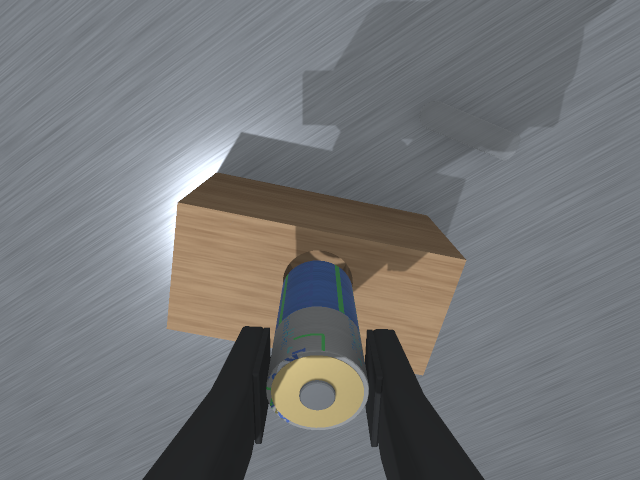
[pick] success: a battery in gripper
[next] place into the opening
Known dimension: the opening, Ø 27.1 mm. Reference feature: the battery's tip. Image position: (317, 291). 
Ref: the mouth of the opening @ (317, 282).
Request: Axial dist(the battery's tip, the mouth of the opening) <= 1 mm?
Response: no
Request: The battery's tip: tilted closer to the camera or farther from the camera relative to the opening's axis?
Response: closer
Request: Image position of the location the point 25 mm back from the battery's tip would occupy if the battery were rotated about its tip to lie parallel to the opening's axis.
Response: (316, 330)
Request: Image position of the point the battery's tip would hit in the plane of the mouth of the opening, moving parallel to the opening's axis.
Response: (317, 282)
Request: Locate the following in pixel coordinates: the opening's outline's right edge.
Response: (352, 283)
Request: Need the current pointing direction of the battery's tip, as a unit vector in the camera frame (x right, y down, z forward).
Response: [0.01, -0.38, 0.92]
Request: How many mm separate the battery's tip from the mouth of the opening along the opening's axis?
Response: 7 mm
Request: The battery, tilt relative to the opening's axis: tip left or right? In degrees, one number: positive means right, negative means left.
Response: 0
